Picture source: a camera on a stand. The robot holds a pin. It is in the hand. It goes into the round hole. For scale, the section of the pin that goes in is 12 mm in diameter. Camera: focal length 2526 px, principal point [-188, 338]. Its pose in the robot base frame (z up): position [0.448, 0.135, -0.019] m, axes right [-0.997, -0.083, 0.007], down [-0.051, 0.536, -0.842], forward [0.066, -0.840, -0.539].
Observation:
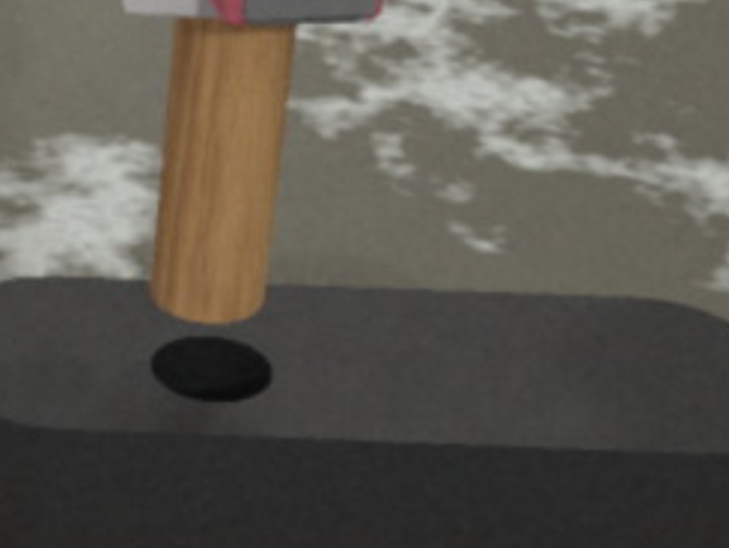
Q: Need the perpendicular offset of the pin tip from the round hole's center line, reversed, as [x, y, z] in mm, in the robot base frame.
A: [-1.4, -0.1, 0.0]

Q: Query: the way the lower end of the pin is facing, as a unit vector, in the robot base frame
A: [0.00, 0.00, -1.00]

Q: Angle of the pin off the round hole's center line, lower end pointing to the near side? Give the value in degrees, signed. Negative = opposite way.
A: 0

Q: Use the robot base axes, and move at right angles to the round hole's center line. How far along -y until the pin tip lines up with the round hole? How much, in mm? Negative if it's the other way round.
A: 0

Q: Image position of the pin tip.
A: [206, 293]

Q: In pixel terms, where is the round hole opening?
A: [211, 368]

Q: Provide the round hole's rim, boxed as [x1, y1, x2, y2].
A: [150, 336, 272, 402]

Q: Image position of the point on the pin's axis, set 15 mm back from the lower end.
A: [220, 169]

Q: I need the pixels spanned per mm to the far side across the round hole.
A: 5.0

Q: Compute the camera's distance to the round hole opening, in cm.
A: 27.8 cm

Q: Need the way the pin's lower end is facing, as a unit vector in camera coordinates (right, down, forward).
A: [-0.01, 0.84, 0.54]

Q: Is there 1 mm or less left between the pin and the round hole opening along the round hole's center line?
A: No

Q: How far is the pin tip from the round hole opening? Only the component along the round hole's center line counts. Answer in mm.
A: 10 mm

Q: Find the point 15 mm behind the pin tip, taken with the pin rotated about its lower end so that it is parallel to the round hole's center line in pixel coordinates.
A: [220, 169]

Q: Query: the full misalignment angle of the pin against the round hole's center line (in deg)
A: 0
